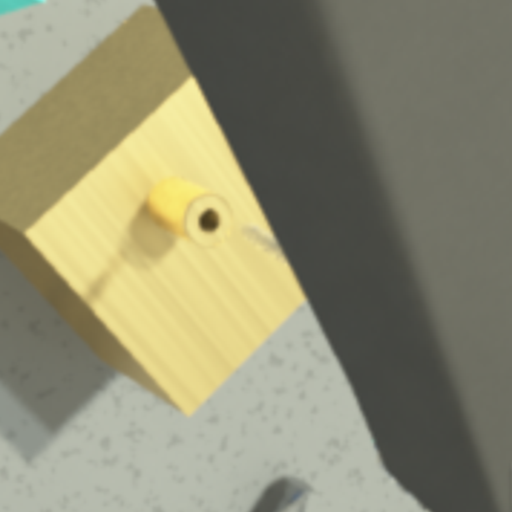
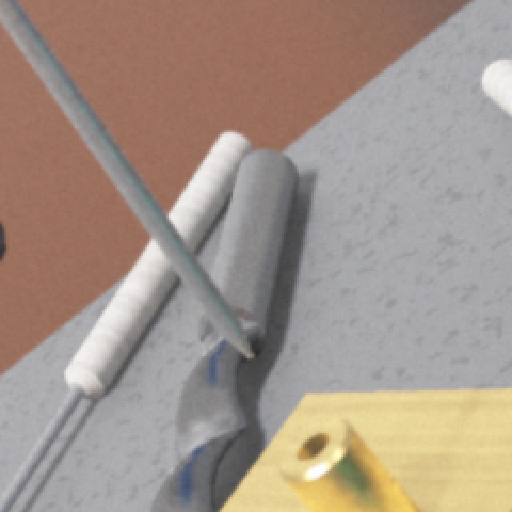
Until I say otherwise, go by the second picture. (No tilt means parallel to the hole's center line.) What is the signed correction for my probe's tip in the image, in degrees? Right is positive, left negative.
4°
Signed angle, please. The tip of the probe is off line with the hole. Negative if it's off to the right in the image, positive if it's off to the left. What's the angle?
4°
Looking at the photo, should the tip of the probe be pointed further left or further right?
It should be pointed further right.
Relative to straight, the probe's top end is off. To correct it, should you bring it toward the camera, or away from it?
toward
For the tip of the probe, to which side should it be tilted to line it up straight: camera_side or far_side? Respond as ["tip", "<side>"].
["tip", "far_side"]
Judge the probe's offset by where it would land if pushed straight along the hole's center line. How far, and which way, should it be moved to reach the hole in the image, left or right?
0.7 mm left
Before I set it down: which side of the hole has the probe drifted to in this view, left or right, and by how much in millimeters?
Right, 0.7 millimeters
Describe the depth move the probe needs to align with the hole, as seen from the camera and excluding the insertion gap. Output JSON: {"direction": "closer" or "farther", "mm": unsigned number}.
{"direction": "farther", "mm": 1.9}
